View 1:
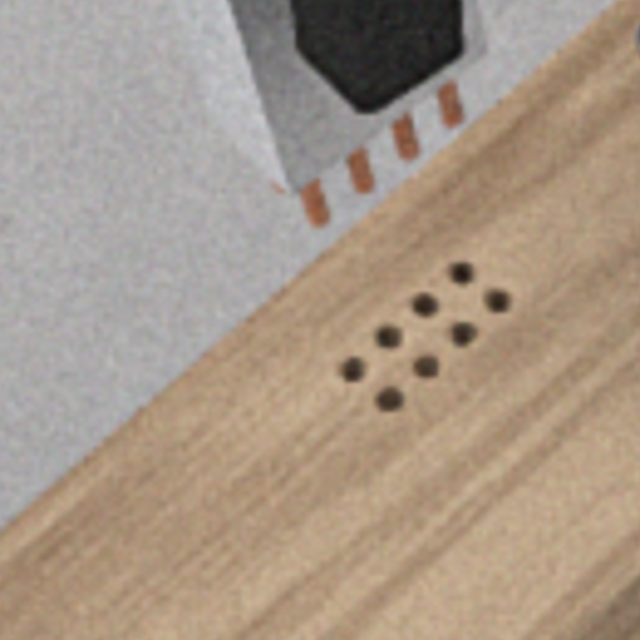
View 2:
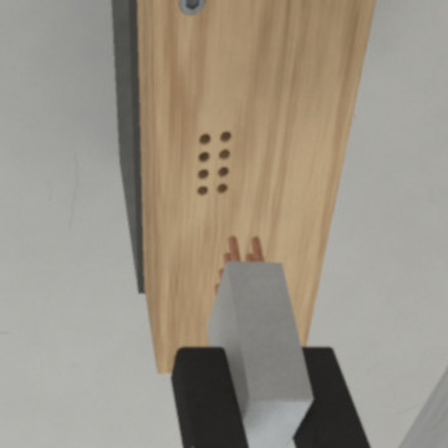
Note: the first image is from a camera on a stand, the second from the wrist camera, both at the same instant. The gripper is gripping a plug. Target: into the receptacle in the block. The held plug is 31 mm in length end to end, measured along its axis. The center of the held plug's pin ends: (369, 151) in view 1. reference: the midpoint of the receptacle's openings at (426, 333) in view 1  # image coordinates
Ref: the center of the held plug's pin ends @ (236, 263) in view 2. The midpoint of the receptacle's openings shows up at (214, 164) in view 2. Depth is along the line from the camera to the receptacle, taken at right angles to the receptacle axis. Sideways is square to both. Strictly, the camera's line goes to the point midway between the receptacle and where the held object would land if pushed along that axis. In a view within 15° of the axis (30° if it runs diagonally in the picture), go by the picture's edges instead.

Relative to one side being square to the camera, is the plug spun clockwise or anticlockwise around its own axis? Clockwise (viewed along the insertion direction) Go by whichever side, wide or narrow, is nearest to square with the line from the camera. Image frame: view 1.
anticlockwise
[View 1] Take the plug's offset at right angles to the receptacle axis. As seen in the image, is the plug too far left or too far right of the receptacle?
Too far left
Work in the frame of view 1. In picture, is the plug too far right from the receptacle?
No
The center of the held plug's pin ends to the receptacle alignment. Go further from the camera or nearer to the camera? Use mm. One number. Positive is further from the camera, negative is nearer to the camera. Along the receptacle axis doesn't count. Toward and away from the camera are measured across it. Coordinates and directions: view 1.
2.0
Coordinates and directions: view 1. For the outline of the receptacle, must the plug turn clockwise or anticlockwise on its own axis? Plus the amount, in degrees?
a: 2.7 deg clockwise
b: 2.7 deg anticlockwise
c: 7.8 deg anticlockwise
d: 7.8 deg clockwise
c
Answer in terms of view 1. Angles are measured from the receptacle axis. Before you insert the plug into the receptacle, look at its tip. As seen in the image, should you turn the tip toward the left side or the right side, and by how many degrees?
The left side, 5.7 degrees
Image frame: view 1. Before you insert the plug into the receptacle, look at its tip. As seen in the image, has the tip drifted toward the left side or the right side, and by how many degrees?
The right side, 5.7 degrees
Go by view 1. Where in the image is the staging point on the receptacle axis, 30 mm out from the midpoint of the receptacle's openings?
(401, 53)
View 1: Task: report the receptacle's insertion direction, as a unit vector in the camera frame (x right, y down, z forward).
[-0.03, 0.59, 0.80]
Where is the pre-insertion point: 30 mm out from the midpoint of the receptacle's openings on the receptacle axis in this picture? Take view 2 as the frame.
(246, 275)
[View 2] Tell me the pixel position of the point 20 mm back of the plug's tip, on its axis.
(254, 363)
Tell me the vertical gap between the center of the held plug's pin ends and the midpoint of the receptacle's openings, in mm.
23.3
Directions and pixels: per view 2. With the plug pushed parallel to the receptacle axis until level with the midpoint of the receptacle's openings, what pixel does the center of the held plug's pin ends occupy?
(212, 180)
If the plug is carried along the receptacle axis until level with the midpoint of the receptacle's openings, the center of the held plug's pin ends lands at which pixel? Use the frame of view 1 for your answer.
(391, 362)
